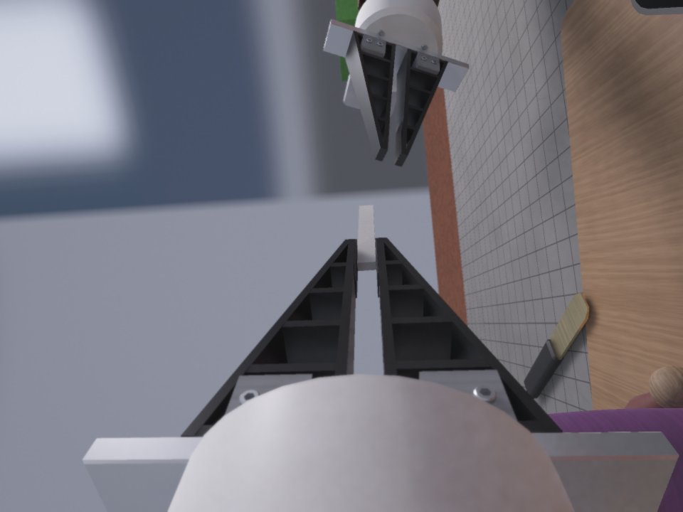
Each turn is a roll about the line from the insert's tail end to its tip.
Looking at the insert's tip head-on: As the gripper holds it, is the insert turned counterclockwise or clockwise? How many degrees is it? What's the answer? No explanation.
Clockwise, 2°

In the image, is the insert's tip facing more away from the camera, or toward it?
Away

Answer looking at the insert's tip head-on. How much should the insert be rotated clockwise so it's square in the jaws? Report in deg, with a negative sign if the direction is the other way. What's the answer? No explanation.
-2
